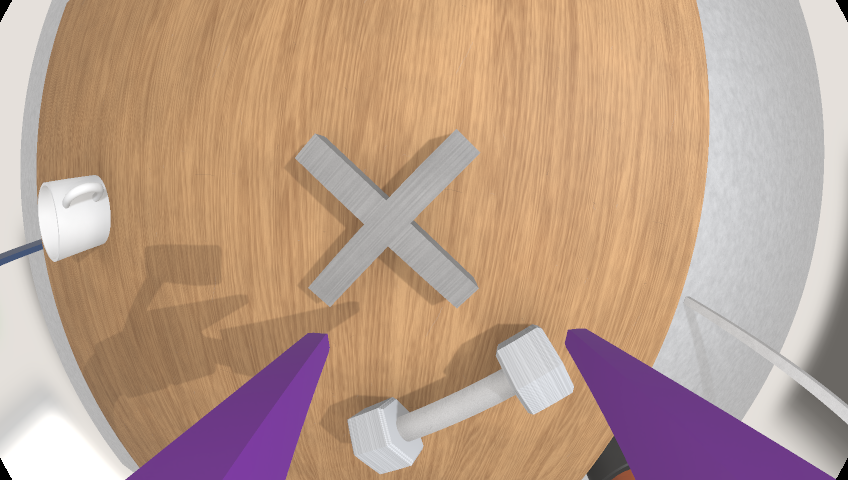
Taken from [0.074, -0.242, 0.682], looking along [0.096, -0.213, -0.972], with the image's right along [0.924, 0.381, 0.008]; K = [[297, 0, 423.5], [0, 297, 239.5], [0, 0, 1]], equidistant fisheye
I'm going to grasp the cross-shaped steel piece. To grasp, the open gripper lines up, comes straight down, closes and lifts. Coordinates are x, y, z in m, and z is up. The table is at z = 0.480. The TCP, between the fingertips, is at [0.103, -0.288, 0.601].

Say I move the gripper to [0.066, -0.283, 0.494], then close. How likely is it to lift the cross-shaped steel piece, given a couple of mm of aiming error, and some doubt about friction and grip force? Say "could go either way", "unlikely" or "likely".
likely
